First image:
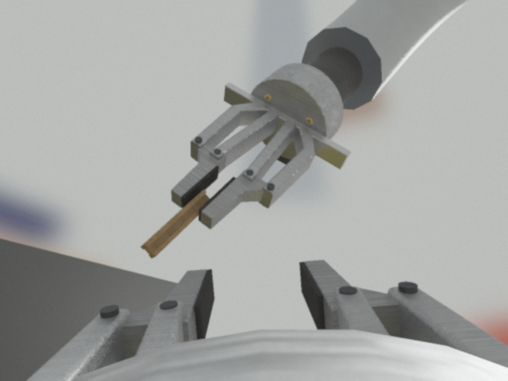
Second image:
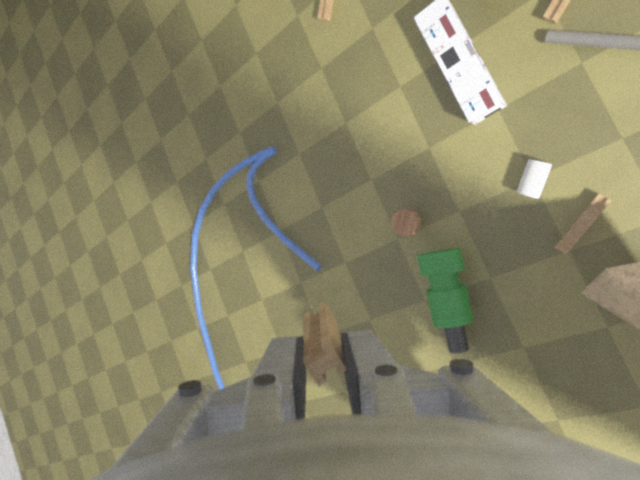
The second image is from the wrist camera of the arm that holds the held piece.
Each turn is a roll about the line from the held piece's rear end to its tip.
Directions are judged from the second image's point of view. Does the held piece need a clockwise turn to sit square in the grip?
Yes

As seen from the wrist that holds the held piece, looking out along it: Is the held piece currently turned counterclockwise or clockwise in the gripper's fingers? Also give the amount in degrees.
27.3° counterclockwise

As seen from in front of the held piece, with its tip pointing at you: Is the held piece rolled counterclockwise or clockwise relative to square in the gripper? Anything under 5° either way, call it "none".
Clockwise
